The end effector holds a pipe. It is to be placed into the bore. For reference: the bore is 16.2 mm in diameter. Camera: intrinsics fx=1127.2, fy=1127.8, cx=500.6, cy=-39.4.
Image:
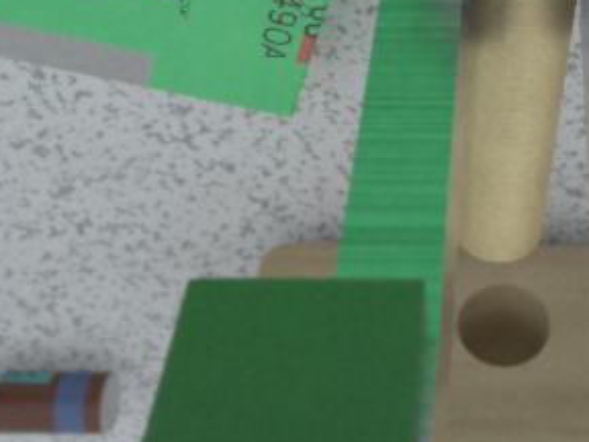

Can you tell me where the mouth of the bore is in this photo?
(503, 324)
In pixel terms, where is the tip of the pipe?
(497, 225)
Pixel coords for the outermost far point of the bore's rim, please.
(505, 284)
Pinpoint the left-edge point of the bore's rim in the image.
(457, 321)
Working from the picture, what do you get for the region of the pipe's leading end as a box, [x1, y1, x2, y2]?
[452, 190, 541, 262]
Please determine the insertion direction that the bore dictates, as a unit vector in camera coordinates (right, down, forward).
[-0.03, 0.77, 0.63]
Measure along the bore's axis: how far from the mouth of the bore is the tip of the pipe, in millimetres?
32 mm
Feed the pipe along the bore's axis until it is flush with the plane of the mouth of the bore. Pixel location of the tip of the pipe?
(492, 343)
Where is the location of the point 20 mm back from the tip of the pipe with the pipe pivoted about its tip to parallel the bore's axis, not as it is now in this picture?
(501, 137)
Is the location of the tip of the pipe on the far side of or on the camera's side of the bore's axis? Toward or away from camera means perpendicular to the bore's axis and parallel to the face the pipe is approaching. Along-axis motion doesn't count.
camera's side
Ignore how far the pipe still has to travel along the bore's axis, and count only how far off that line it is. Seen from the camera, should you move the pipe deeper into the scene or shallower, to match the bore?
Deeper
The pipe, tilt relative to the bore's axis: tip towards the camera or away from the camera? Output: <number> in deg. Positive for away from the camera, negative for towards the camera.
-2
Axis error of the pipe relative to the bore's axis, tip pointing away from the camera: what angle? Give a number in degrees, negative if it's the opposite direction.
-2
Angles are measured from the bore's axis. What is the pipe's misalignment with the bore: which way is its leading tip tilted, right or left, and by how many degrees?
Left, 3 degrees
